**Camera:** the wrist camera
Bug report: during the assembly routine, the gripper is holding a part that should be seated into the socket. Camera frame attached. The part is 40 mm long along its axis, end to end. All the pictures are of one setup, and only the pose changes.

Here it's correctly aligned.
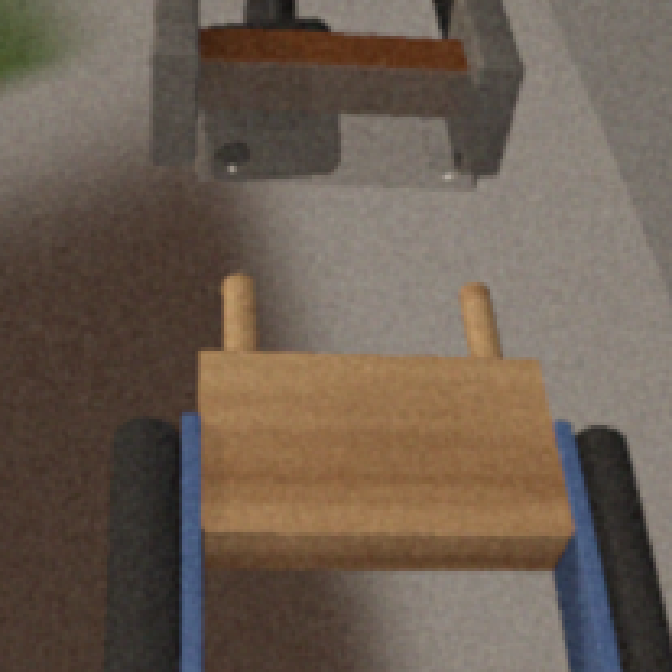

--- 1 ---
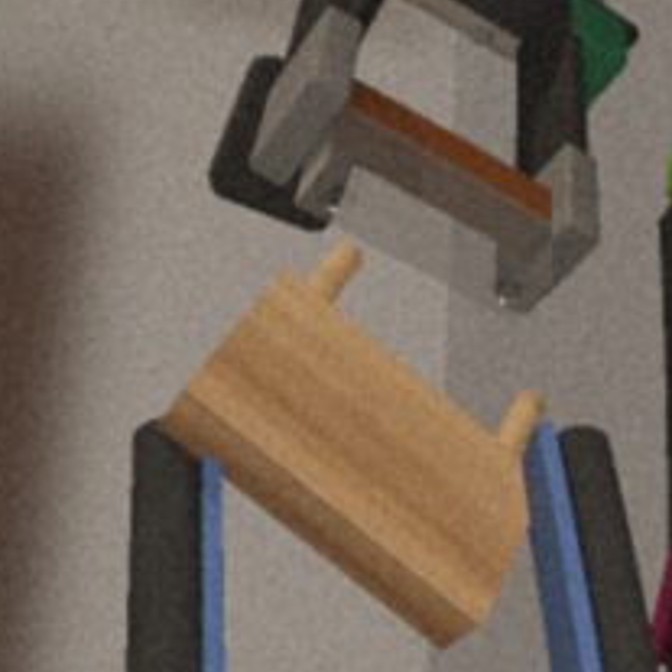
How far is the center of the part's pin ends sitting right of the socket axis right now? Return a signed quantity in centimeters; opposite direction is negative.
0.34

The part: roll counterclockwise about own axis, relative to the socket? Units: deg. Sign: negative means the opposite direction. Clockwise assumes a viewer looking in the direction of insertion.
1

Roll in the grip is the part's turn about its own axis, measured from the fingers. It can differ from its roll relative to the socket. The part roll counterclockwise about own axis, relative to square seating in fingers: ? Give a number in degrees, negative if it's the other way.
-26

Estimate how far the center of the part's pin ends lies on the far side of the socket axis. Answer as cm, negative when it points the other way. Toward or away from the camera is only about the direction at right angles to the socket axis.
-1.18

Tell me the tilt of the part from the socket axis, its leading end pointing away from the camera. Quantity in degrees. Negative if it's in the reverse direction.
9

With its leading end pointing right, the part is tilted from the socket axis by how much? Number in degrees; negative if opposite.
16

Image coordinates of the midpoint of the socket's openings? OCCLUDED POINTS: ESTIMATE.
[425, 245]

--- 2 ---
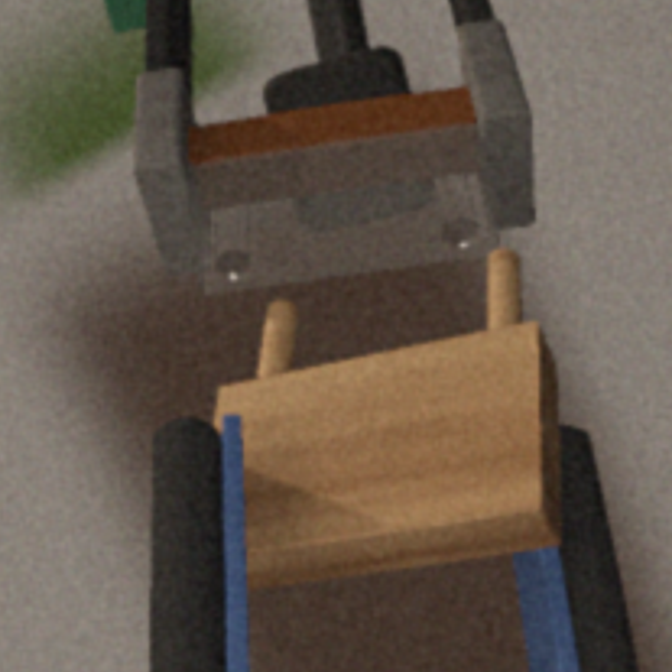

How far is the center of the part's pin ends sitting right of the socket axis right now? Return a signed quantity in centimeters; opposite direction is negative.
0.50

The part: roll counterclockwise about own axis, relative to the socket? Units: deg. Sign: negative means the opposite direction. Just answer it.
16

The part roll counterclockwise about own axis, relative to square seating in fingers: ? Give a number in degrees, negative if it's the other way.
30

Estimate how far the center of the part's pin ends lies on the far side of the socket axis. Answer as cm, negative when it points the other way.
-0.03

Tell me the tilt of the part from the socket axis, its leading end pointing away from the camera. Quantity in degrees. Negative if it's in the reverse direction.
-1

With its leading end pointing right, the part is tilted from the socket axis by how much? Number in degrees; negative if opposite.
9

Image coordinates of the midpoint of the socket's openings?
[346, 248]

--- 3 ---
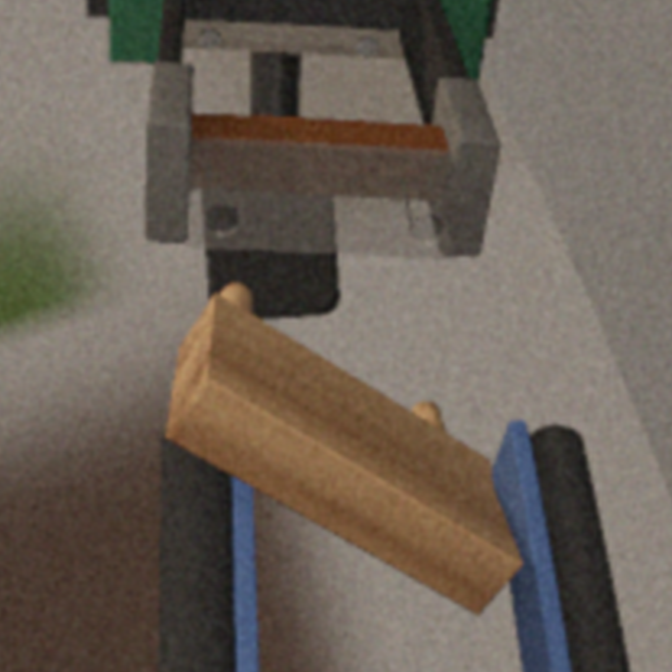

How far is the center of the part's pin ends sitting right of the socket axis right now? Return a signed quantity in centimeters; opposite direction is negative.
-0.10

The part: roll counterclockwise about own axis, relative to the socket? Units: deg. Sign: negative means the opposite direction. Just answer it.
-29

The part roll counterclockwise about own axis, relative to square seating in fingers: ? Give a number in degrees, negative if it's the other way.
-30

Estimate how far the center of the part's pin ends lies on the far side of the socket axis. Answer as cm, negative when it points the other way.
0.35

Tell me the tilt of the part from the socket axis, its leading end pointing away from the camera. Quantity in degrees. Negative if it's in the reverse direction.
15

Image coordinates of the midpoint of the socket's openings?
[325, 225]

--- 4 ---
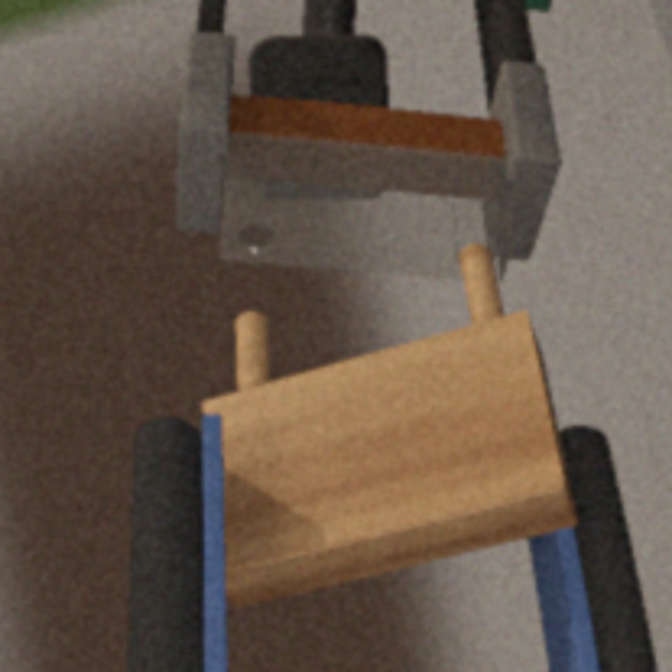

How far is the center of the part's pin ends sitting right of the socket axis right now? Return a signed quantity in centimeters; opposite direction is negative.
-0.07

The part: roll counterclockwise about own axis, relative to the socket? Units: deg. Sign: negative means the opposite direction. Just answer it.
26

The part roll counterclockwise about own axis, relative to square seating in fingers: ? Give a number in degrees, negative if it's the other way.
26

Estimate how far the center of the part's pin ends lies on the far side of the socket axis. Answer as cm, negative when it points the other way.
-0.69

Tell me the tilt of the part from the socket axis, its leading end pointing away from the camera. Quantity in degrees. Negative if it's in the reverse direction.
3

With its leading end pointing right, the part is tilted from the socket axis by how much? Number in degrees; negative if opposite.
-5

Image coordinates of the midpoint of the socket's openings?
[366, 247]

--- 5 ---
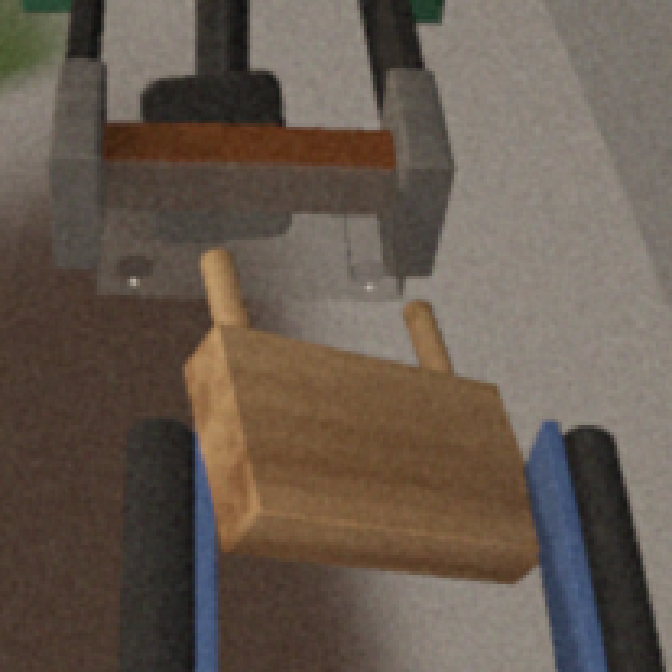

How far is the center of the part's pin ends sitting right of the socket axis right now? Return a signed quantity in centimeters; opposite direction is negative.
0.85

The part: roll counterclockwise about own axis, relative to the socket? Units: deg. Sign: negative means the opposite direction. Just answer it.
-25

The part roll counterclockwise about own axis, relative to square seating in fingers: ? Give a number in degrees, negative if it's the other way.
-26

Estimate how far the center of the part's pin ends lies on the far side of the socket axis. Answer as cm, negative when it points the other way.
-0.14

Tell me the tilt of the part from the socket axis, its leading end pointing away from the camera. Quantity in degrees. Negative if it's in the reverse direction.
-3

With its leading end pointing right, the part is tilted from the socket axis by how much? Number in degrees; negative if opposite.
-9

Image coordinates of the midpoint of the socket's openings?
[252, 271]
